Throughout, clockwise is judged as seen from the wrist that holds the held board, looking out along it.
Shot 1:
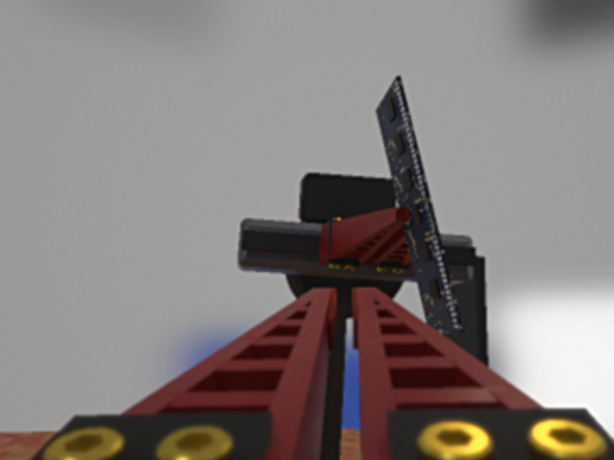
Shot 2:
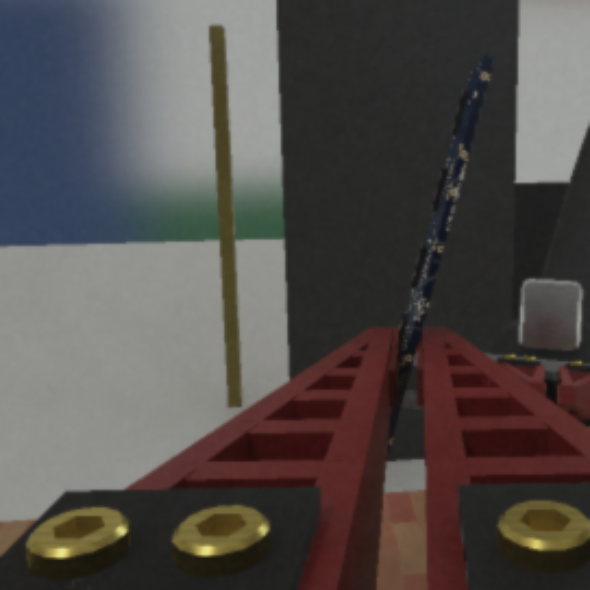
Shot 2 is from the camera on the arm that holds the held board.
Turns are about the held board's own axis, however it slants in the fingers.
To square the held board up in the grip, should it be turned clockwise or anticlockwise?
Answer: Anticlockwise

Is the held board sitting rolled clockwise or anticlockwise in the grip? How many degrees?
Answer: 15.7° clockwise
